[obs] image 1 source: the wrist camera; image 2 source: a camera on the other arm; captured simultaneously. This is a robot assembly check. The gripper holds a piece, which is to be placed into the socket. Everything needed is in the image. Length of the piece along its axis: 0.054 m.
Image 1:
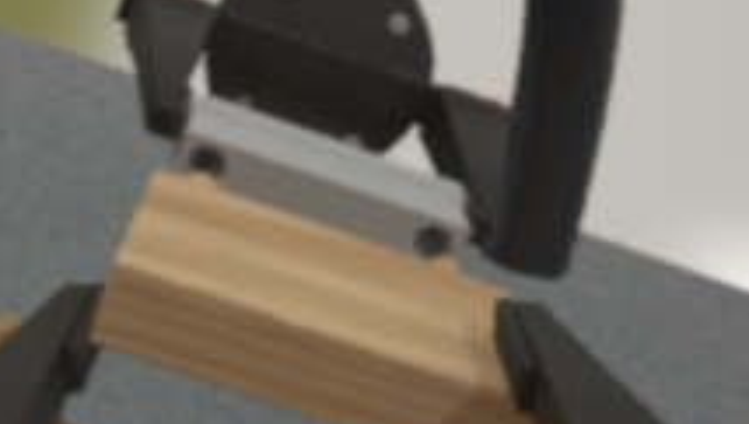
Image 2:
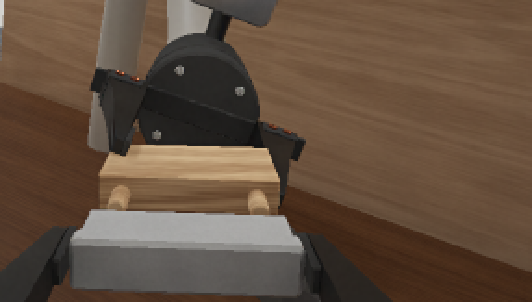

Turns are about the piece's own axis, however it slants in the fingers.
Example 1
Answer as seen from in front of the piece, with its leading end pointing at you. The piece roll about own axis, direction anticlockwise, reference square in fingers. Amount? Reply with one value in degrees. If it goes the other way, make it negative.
18.0

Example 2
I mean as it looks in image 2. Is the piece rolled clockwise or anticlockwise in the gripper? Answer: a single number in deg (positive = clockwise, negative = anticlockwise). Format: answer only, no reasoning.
-18.0

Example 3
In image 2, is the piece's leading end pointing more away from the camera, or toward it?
Toward
